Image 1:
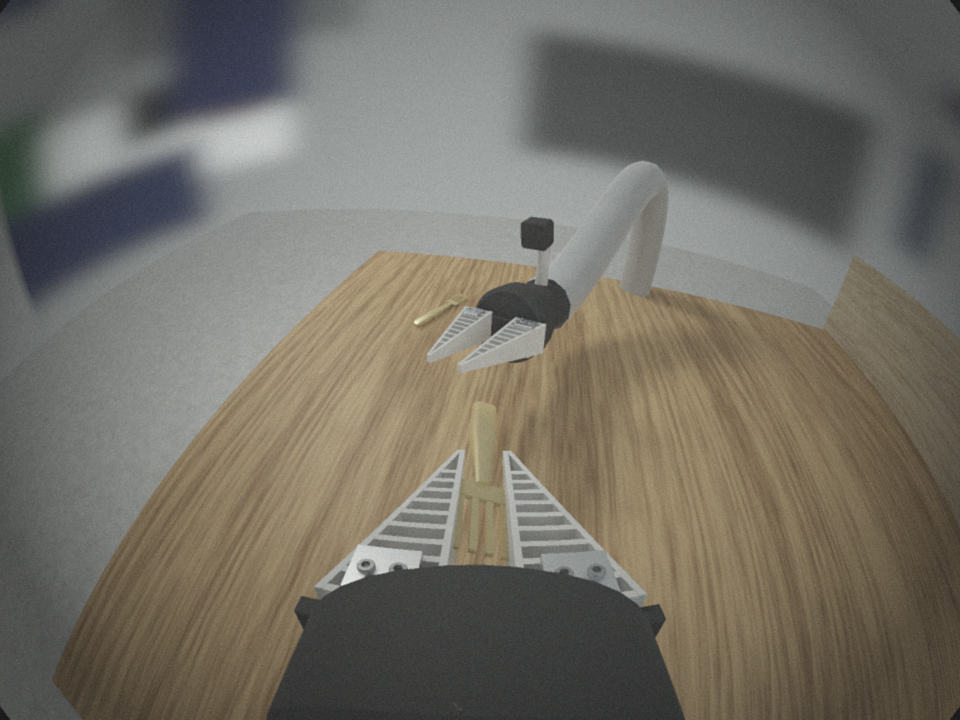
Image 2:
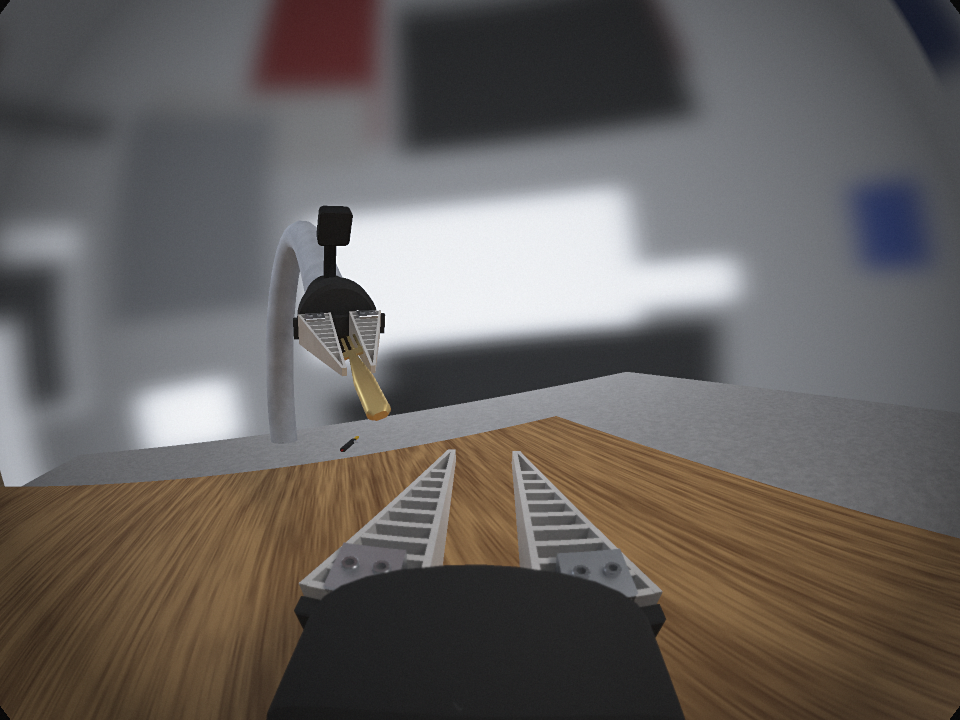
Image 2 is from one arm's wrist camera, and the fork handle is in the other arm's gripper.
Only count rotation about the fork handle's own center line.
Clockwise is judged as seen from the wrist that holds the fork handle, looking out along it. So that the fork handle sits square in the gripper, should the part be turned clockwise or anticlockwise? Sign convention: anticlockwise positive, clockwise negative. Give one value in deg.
17

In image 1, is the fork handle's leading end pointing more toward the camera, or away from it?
away

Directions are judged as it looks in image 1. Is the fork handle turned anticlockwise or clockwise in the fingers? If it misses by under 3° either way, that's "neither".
clockwise

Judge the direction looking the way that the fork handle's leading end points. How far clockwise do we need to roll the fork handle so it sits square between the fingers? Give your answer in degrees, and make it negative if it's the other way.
-17
